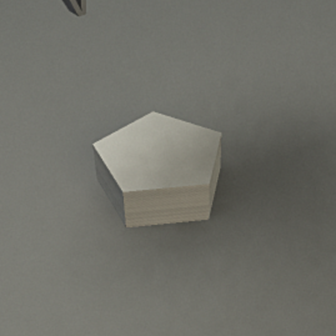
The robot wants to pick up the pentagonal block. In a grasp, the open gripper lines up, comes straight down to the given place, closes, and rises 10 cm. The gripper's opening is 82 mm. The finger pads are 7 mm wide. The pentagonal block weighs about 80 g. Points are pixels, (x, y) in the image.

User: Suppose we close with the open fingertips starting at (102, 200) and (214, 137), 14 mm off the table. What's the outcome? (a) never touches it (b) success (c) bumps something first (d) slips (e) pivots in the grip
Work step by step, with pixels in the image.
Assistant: Way in: clear.
The fingers overlap it by 12 mm from their tips.
Width at the pads: 68 mm
Once gripped, the pads press on it about 20° from head-on.
Weight: about 80 g
Center of mass: (160, 169), 0 mm horizontally from the middle of where it's gripped
The pads can hold that.
Answer: b
